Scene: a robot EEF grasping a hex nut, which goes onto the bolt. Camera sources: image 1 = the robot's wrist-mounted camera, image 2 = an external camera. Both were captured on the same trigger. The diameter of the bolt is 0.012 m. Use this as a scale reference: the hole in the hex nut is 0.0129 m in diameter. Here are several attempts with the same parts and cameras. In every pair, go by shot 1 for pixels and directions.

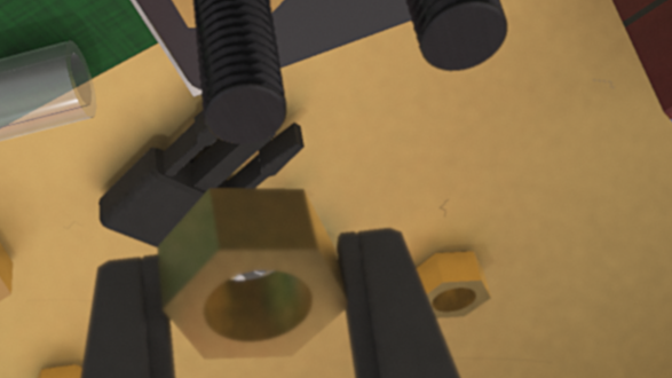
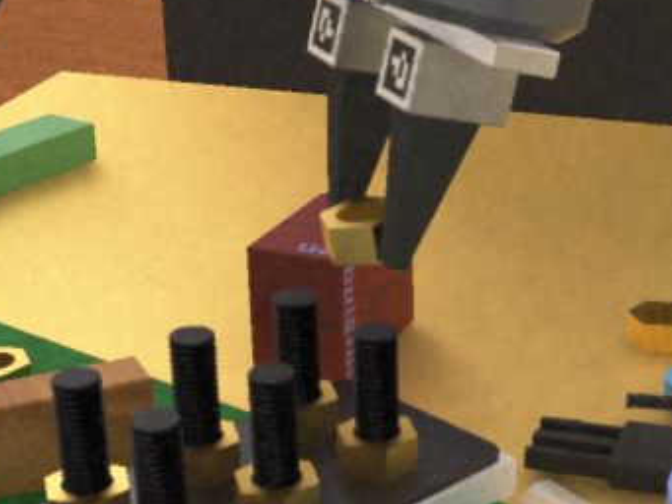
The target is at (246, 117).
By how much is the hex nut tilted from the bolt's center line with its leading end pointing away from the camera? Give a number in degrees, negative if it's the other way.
7.6
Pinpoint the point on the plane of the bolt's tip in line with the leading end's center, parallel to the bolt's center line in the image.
(231, 107)

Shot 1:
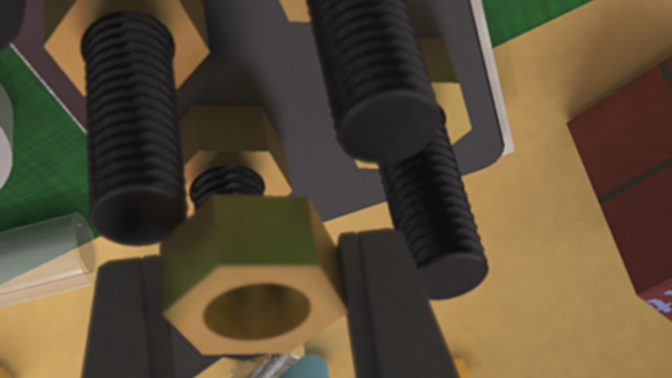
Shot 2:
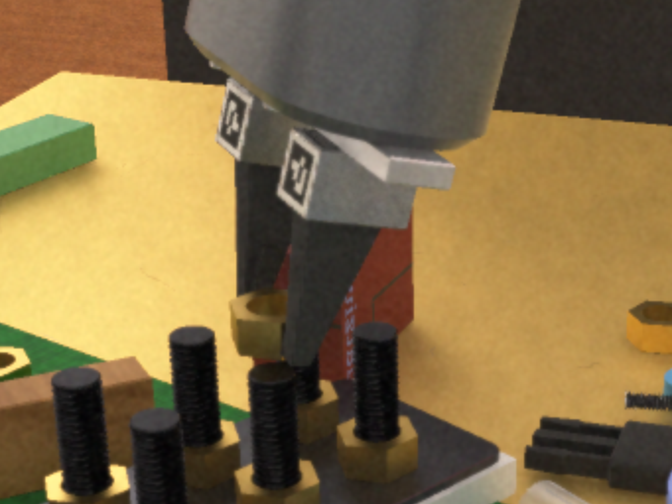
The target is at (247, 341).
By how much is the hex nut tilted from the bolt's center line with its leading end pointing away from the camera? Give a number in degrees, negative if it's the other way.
0.0
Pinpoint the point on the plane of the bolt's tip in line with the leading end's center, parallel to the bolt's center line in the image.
(247, 233)

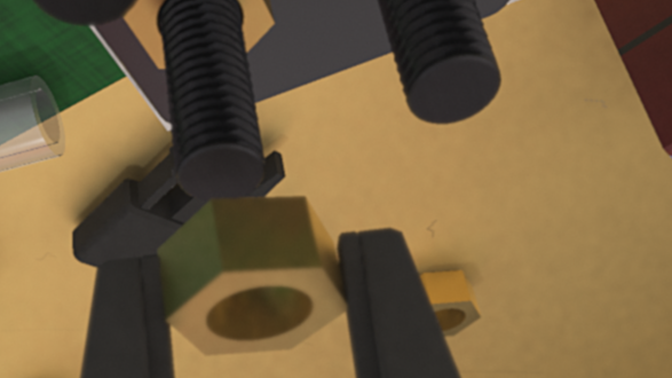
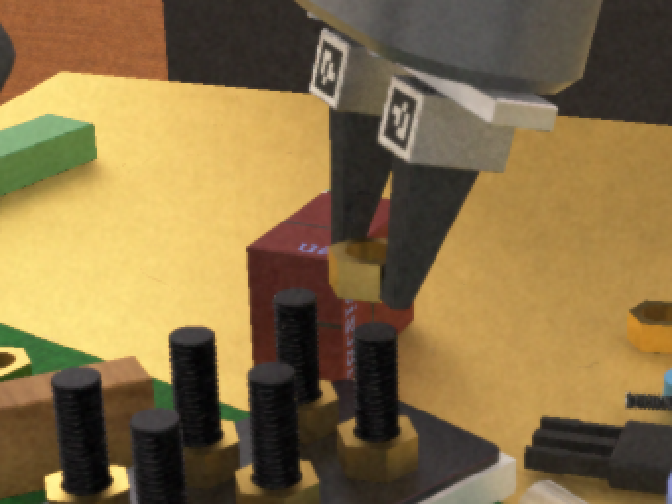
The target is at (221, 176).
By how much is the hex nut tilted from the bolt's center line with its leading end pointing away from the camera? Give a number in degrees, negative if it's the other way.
-1.3
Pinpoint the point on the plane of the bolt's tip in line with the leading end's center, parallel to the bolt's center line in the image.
(236, 173)
